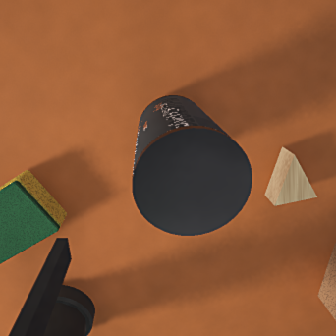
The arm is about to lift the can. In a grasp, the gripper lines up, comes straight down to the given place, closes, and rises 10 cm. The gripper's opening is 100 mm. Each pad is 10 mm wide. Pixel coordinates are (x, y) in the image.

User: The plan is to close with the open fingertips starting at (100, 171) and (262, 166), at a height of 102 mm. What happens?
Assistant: It's held firmly, and lifts cleanly.
